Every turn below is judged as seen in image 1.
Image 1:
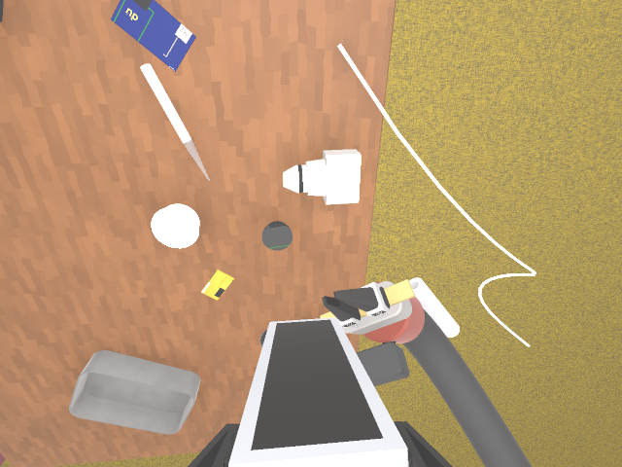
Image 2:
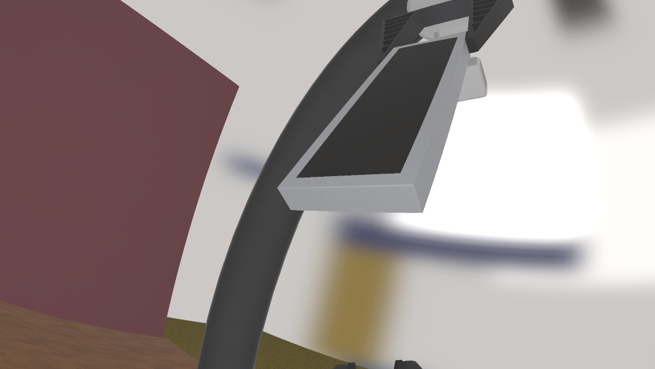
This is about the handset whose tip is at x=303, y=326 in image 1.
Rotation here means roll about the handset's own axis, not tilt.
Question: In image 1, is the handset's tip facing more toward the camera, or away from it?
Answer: Away
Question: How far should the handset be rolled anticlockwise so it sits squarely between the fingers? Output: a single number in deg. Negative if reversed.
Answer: -2.3
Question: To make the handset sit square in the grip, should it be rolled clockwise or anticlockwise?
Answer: Clockwise
